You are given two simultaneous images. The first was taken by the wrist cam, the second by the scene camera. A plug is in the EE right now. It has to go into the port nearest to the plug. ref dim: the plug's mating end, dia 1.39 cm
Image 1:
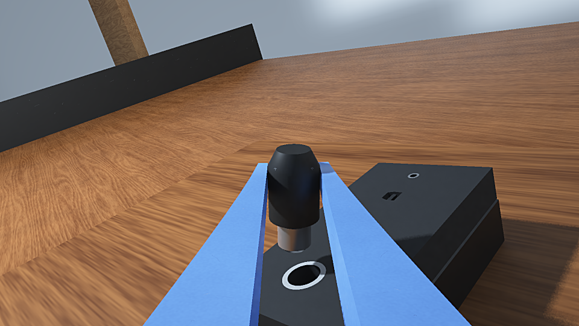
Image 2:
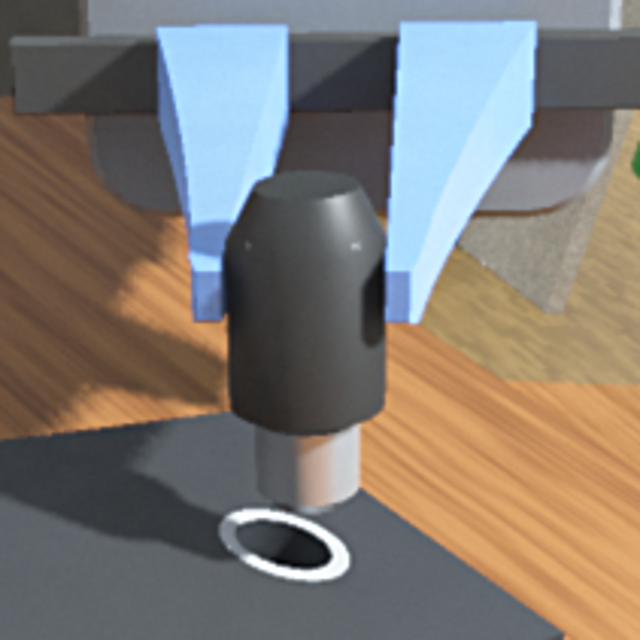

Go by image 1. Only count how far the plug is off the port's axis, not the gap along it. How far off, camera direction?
5.9 mm too far from the camera.
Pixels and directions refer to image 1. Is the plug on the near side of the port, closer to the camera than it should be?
No
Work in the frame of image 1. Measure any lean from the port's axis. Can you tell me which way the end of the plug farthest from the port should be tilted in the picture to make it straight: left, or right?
Left
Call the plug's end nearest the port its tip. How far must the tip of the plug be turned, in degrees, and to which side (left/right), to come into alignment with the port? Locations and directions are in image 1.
15.3 degrees, right
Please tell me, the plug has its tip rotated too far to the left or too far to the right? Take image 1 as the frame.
Too far to the left.
